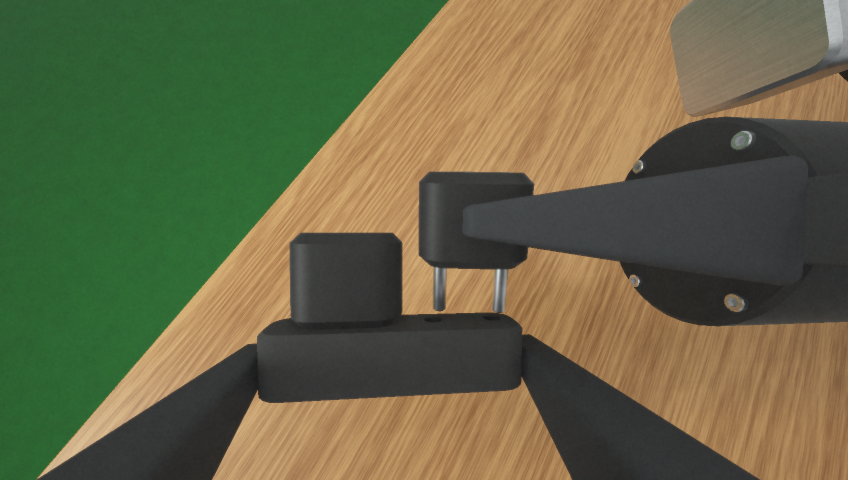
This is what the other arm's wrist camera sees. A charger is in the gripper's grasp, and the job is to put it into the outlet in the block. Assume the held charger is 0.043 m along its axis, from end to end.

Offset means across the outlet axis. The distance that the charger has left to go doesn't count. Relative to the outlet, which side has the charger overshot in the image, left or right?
Right

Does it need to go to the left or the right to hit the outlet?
left

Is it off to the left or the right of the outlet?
right

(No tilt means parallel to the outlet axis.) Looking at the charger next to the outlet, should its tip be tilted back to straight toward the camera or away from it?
Its tip should be tilted back toward the camera.

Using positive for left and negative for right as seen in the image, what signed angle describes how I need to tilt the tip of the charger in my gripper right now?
-2°

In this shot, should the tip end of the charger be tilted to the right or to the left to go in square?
It should be tilted to the right.

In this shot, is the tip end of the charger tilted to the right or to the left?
It's tilted to the left.

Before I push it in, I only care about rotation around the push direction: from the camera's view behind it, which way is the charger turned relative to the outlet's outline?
Clockwise

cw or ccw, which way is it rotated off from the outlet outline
cw

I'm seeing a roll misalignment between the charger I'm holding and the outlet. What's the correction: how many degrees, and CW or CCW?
8° CCW

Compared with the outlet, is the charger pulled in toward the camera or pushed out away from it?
Pushed out

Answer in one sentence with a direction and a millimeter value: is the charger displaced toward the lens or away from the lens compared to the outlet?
It is displaced 2 mm away from the lens.

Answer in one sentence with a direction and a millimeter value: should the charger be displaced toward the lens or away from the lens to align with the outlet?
It should be displaced 2 mm toward the lens.

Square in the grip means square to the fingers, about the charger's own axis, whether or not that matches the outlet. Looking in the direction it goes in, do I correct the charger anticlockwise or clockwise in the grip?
anticlockwise

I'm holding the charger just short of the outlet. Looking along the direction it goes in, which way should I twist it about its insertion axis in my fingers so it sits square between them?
Counterclockwise
